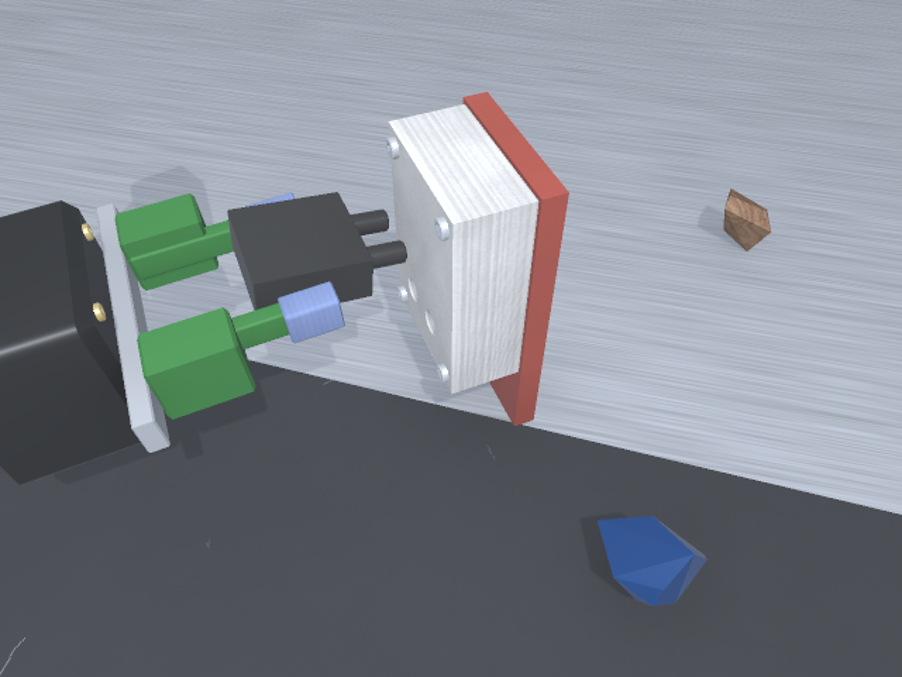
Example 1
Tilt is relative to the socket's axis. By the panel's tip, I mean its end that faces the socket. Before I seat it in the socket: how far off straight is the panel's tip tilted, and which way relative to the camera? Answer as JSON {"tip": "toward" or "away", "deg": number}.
{"tip": "away", "deg": 5}

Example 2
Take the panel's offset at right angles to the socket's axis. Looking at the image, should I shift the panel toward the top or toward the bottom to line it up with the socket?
Shift it toward the bottom of the image.

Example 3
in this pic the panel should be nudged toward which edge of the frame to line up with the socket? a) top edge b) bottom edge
b

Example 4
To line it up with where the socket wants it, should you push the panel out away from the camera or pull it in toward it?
Push out

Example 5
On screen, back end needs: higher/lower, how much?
Lower, 4°

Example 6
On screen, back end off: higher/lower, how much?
Higher, 4°
